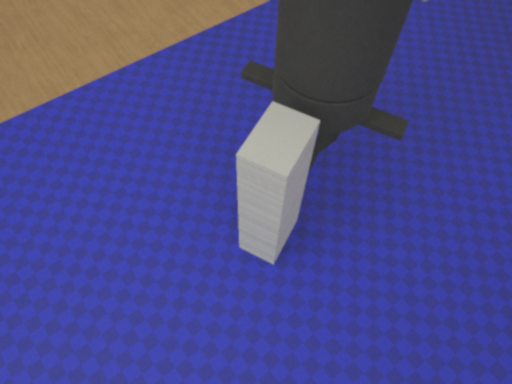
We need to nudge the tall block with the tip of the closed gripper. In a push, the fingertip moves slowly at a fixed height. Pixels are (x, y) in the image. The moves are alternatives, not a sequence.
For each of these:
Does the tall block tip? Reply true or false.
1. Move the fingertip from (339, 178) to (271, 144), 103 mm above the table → true
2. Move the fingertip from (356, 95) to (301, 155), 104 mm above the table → true
